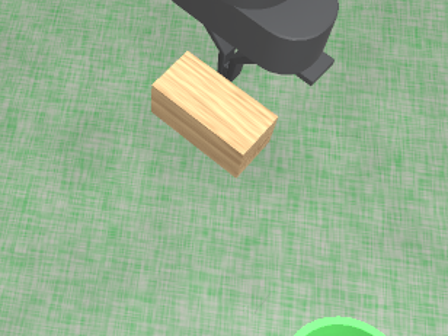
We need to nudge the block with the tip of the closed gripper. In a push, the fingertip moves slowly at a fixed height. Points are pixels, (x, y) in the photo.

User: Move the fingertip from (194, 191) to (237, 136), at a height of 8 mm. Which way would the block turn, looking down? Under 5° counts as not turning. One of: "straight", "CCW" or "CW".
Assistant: CCW

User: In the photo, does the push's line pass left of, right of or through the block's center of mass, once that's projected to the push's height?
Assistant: Right of it

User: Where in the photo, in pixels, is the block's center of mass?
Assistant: (211, 114)

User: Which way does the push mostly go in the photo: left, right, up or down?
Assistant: up
